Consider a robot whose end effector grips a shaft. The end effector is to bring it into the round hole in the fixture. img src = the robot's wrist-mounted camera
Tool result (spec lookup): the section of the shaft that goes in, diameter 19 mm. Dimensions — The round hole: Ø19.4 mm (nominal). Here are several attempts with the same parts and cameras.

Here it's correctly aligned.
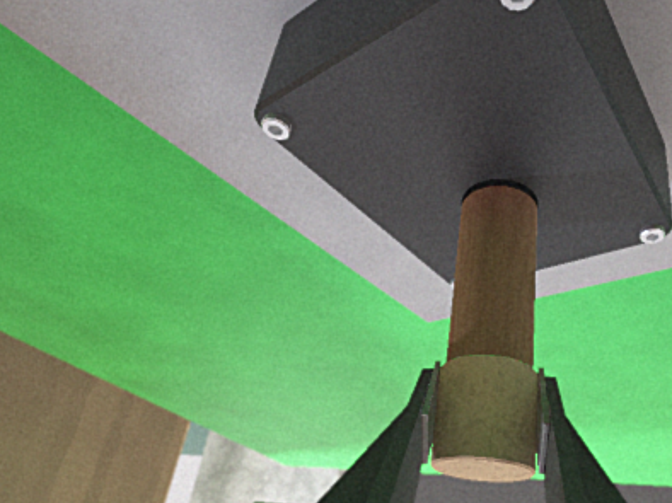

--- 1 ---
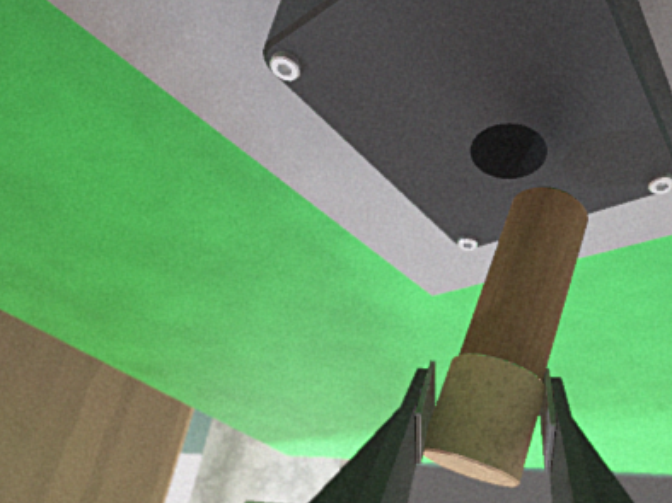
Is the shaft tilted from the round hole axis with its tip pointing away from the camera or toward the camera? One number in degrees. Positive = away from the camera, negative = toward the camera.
-2

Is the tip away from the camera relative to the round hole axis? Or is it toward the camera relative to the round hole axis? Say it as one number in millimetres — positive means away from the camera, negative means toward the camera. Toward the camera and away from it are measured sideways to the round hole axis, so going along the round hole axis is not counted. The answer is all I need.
4.6

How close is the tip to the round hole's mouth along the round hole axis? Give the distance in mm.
13.2 mm

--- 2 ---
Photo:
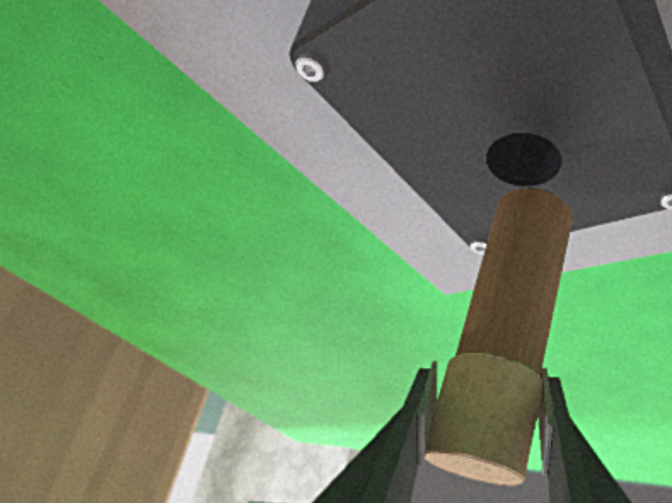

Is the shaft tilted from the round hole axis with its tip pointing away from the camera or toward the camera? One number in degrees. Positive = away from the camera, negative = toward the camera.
0

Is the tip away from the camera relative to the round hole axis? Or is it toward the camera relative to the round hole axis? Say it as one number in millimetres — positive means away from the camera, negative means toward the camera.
2.8

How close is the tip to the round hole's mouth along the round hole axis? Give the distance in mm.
12.2 mm

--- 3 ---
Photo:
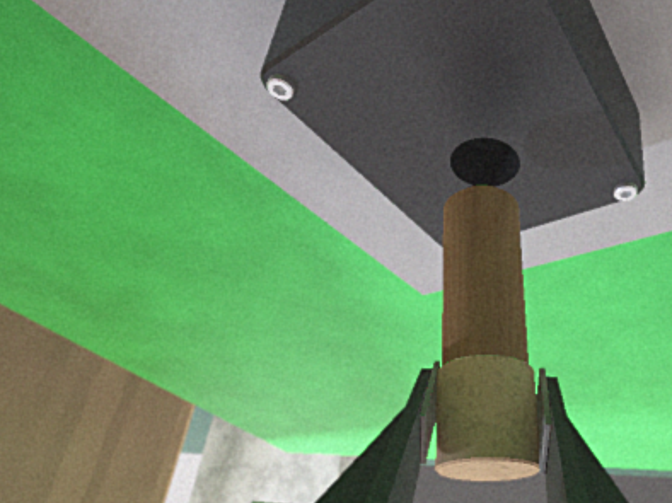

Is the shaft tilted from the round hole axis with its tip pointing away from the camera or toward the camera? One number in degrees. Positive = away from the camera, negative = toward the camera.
0

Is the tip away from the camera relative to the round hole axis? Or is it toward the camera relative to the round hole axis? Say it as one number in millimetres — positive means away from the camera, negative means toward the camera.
-4.9

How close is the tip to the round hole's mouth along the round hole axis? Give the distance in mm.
18.0 mm

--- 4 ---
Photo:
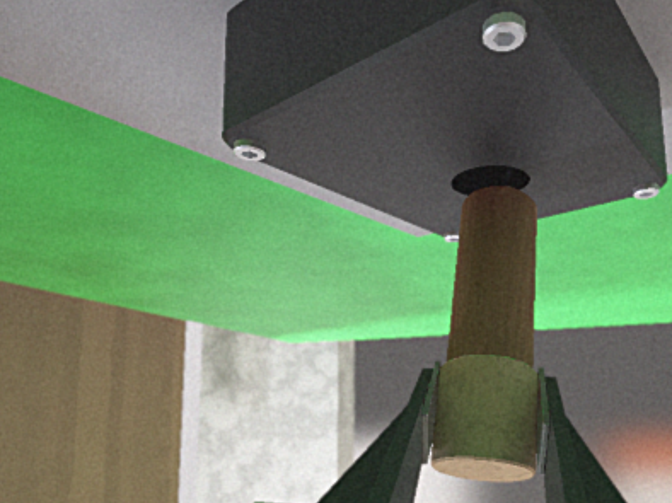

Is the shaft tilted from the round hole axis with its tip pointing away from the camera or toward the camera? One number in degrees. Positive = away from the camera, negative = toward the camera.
18

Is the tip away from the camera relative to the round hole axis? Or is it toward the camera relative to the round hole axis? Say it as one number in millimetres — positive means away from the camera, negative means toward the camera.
5.1

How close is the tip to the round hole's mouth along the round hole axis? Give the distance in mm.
4.0 mm

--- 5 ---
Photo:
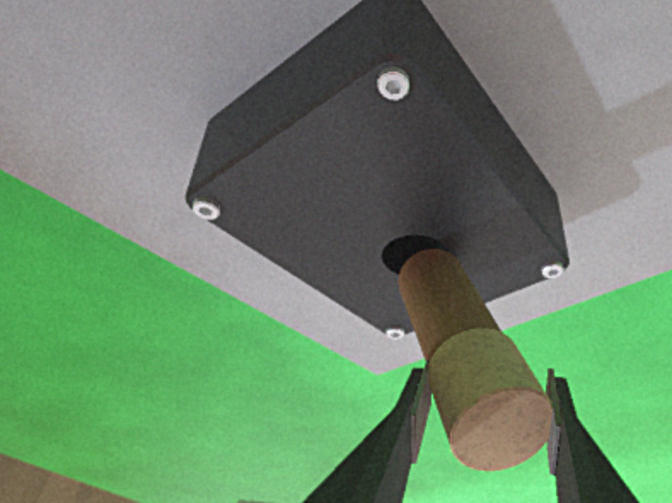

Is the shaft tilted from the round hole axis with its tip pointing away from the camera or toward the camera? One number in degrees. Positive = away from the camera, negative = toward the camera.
26

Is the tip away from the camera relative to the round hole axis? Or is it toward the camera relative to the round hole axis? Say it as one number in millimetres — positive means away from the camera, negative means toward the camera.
4.1

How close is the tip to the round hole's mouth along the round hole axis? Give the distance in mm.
3.7 mm

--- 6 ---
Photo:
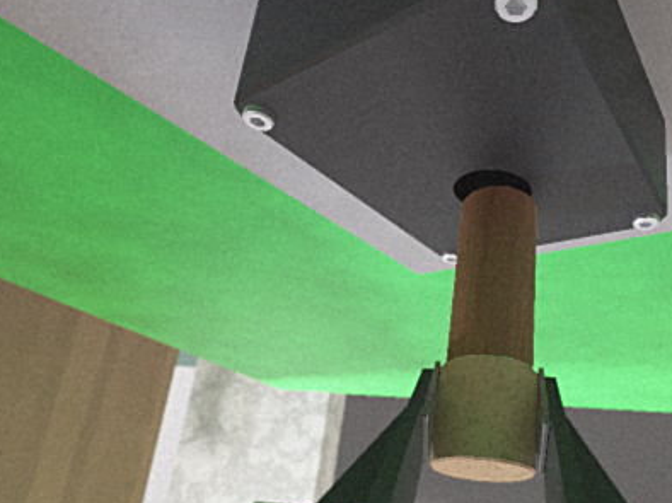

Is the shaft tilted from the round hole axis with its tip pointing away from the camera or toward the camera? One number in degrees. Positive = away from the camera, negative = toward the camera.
9

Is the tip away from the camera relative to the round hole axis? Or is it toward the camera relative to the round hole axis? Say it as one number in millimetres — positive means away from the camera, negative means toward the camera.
4.1

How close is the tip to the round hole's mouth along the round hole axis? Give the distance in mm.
1.3 mm

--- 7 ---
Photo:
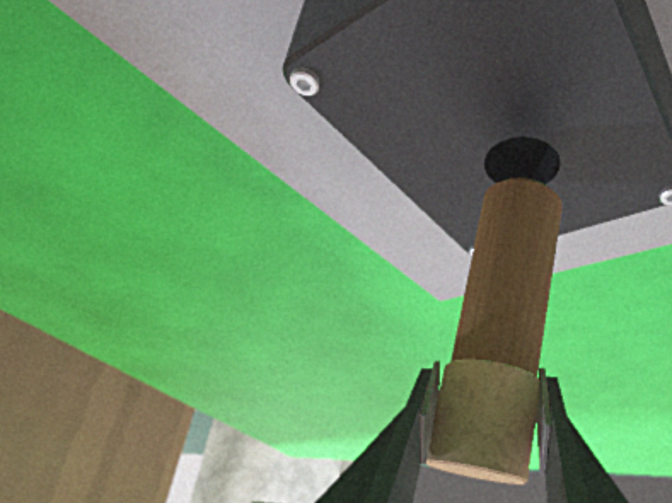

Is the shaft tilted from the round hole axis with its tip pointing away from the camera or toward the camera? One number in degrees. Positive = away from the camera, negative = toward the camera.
-6

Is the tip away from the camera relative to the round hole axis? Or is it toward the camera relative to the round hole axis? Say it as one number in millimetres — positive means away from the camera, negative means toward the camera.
-1.8

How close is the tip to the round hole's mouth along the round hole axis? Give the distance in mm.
11.6 mm
